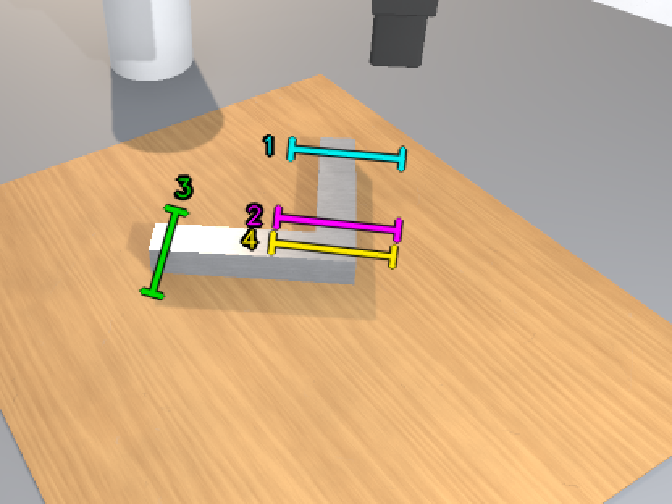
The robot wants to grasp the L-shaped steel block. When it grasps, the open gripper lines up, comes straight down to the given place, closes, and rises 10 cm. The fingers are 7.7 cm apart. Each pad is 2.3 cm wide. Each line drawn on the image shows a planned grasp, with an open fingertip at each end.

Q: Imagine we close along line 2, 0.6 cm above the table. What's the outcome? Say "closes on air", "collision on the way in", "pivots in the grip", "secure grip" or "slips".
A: secure grip
